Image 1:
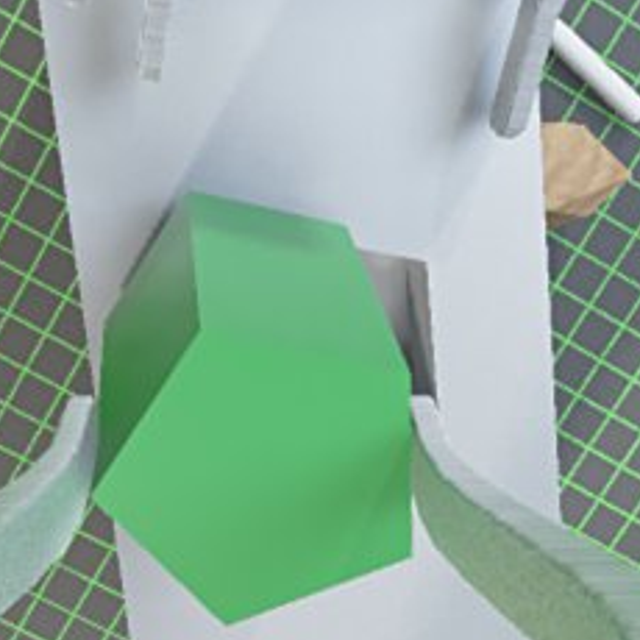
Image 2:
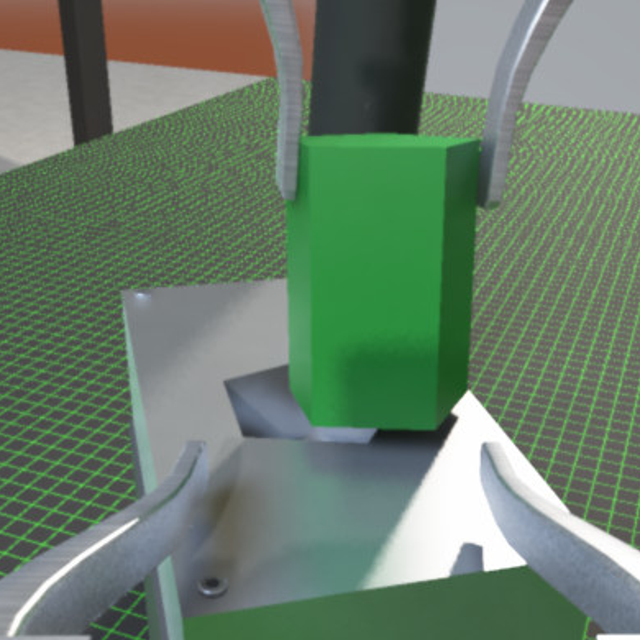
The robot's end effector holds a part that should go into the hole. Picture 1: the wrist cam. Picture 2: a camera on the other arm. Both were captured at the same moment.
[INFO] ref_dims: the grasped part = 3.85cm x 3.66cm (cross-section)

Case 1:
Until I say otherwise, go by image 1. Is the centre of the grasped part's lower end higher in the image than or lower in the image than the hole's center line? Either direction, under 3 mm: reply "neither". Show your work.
Leading end at (240, 310), hole at (322, 354)
Gap along the axis ≈ 3.3 mm
Pushed straight in, it lands at (238, 305)
Its miss has a component of 50.5 px up in the image
Scale that way ≈ 6.4 px/mm
Offset = 50.5 / 6.4 = 7.9 mm
Answer: Higher
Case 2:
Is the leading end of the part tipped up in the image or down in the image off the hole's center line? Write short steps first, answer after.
Leading end at (240, 310)
50 mm back along its center line: (267, 471)
If it were straight, that would be at (266, 405)
The difference has a component of 67.3 px down in the image
At about 8.36 px/mm, that's 67.3 / 8.36 = 8.1 mm
Its rear end leans asin(8.1 / 50) = 9° that way, so its leading end points up in the image
Answer: Up
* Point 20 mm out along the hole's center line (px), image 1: (338, 390)
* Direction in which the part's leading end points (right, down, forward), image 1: [-0.07, -0.40, 0.91]
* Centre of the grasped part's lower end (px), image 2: (376, 400)
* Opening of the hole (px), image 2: (311, 399)
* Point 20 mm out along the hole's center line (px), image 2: (312, 313)
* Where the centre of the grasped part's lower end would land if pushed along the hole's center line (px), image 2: (375, 413)
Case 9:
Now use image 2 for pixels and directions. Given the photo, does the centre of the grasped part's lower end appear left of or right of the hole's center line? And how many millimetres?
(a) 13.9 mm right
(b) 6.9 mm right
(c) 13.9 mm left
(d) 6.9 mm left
a
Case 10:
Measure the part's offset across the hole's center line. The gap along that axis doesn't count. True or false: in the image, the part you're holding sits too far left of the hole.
False
